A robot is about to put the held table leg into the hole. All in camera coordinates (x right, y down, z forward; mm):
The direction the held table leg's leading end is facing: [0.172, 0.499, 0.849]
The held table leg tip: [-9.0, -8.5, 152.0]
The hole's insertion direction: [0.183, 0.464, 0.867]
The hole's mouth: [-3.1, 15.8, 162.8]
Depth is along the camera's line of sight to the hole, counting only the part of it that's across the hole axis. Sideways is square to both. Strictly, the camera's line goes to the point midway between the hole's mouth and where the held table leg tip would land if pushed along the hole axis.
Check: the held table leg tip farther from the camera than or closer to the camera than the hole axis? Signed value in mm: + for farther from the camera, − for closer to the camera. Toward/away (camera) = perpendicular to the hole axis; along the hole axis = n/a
15.7
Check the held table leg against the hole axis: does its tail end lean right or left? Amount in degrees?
right, 1 degree
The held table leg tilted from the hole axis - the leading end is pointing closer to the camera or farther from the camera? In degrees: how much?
closer, 2 degrees
